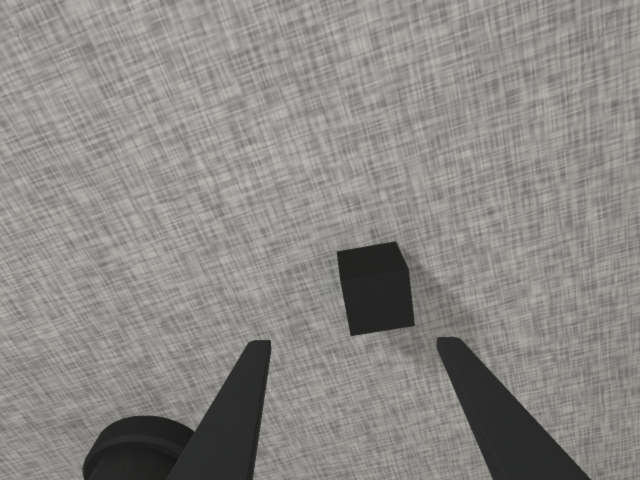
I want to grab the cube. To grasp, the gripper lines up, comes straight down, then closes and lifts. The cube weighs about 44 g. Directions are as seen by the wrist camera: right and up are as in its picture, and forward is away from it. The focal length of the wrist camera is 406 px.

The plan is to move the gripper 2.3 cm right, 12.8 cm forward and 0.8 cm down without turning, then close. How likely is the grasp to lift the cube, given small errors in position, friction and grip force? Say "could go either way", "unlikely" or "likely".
likely

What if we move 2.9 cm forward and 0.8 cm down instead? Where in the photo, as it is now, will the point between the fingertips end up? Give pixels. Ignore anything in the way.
(346, 343)

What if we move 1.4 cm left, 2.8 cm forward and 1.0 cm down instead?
(307, 351)

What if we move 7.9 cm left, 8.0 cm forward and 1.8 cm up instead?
(170, 262)

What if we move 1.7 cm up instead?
(354, 281)
